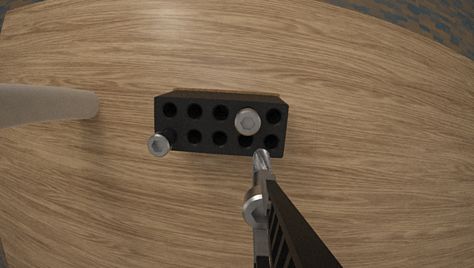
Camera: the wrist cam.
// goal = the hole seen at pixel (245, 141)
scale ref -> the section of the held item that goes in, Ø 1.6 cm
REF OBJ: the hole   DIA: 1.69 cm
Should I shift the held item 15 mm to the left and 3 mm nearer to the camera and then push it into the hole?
No. Swing the held item's tail end 3° to the right, pivoting on its tip. Then make that move, and push it straight in.
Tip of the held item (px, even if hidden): (261, 155)
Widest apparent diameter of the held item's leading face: 15 px
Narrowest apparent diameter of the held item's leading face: 14 px
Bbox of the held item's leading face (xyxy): [253, 148, 268, 162]
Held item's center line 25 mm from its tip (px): (261, 165)
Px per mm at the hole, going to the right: 0.9

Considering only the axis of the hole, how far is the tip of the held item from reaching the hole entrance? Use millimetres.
Hard to tell from this far: about 35 to 63 mm. A closer look would help.
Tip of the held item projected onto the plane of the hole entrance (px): (258, 142)
